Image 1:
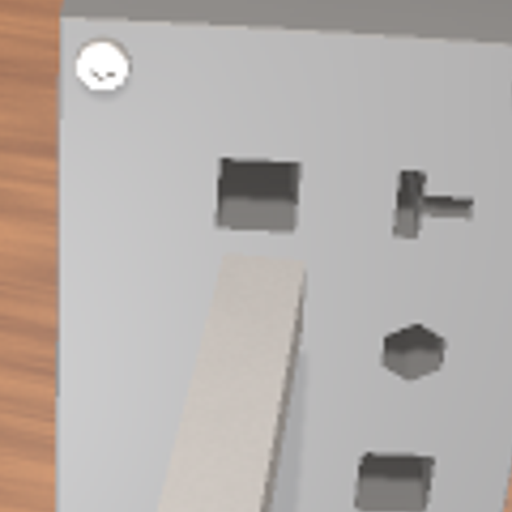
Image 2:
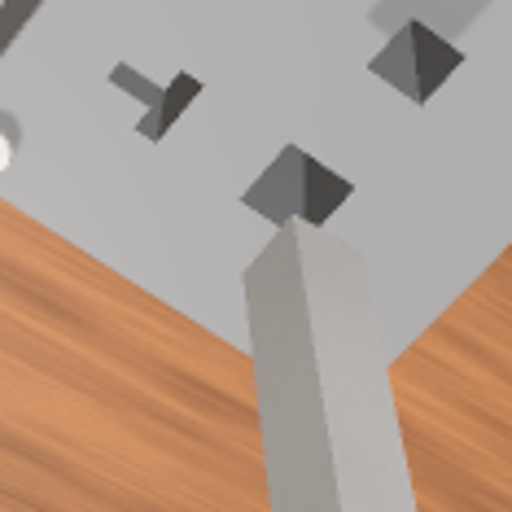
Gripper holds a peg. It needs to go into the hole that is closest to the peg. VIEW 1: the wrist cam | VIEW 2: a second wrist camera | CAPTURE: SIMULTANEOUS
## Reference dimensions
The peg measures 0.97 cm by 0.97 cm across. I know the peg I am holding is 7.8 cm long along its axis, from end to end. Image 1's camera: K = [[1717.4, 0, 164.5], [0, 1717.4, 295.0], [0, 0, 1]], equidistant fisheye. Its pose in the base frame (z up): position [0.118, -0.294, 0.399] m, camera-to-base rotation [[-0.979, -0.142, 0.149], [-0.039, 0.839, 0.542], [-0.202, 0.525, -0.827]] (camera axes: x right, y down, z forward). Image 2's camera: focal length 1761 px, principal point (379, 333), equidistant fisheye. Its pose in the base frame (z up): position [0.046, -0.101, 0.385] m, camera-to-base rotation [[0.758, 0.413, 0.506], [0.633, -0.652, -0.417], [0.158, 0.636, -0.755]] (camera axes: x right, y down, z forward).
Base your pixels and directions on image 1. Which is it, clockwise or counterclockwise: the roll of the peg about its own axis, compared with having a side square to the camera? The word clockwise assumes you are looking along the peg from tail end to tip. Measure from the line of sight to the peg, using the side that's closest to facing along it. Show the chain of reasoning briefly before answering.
Across its tip, its midline runs from (223, 288) to (304, 295)
Square to the camera, that would run from (223, 283) to (303, 300)
So it's rolled about 8° counterclockwise
Answer: Counterclockwise
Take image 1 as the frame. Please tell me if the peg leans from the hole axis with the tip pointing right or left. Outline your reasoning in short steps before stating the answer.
Tip at (263, 291)
30 mm back along its center line: (230, 444)
If it were straight, that would be at (264, 446)
The difference has a component of 34.2 px left
At about 9.57 px/mm, that's 34.2 / 9.57 = 3.6 mm
Its tail end leans asin(3.6 / 30) = 7° that way, so its tip points right
Answer: Right
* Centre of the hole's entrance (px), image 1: (257, 196)
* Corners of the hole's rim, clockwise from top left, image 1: (219, 158), (301, 162), (295, 233), (215, 228)
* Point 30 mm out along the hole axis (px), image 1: (258, 326)
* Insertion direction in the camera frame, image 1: [0.04, -0.54, 0.84]
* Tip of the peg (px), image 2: (302, 262)
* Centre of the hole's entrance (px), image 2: (297, 193)
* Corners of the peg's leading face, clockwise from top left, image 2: (292, 213), (362, 251), (311, 309), (242, 273)
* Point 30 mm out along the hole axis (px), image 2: (295, 330)
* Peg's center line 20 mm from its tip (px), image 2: (320, 374)
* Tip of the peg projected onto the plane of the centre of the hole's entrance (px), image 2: (302, 179)
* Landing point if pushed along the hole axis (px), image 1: (262, 210)
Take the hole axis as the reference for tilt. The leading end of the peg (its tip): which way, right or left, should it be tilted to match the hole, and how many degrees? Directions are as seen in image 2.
Right, 6°
